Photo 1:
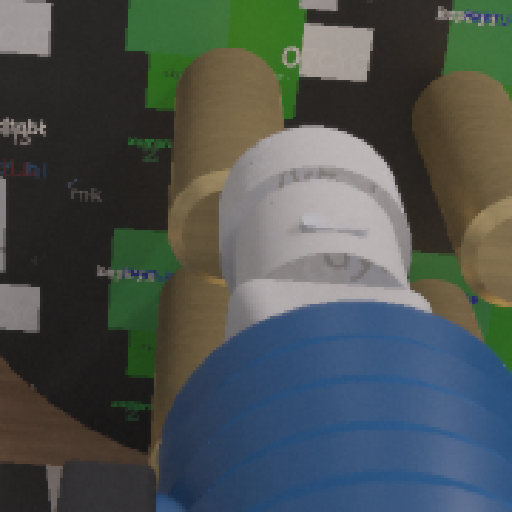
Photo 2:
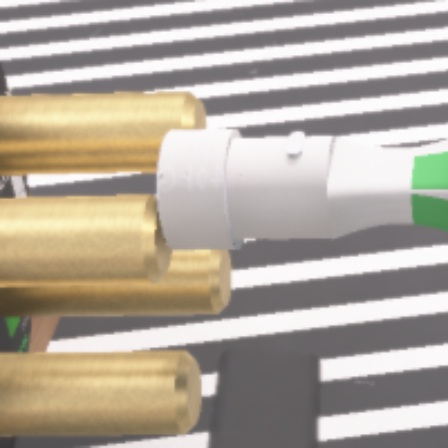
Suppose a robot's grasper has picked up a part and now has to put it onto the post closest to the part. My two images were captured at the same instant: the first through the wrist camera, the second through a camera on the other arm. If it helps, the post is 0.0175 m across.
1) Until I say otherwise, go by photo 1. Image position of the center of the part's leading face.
(309, 209)

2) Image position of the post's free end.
(232, 235)

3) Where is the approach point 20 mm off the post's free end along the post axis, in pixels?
(235, 308)

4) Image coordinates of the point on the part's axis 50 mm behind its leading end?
(340, 420)

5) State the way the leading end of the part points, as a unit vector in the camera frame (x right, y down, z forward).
[-0.04, -0.49, 0.87]

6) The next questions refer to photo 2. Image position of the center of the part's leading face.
(172, 190)

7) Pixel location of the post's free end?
(163, 239)

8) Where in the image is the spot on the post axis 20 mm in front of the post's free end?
(265, 237)

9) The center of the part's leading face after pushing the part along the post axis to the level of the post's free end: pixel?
(169, 190)

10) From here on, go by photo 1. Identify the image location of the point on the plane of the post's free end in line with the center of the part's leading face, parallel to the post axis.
(309, 208)

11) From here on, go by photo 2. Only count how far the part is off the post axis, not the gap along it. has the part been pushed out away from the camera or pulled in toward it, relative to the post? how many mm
pushed out away from the camera, 5.2 mm

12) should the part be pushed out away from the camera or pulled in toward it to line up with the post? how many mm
pulled in toward the camera, 5.2 mm
